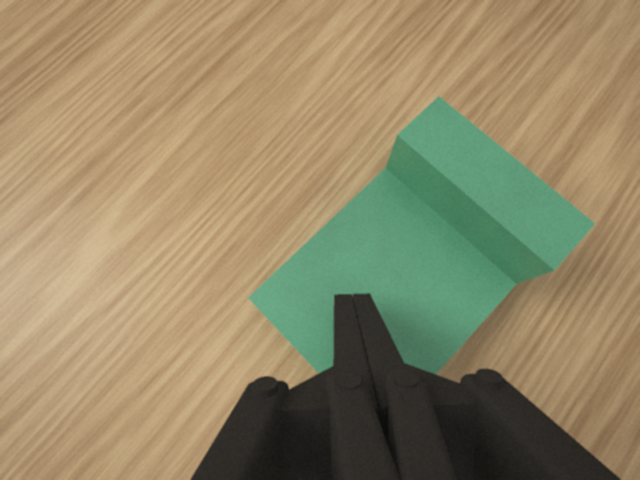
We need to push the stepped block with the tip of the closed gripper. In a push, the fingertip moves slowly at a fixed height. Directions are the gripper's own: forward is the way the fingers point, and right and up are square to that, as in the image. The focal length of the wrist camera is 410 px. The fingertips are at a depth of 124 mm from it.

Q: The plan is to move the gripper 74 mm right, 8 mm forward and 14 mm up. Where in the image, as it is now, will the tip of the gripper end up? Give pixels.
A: [585, 259]

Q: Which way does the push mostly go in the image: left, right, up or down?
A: right

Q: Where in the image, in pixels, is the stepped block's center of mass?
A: [420, 251]

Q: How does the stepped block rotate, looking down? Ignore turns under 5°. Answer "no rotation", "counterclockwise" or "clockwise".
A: counterclockwise

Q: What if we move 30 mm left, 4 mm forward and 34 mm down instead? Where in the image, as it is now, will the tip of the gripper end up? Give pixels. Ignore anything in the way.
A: [261, 411]

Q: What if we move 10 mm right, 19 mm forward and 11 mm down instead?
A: [375, 324]

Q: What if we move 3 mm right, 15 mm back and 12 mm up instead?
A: [370, 303]

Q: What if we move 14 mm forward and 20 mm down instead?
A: [349, 353]
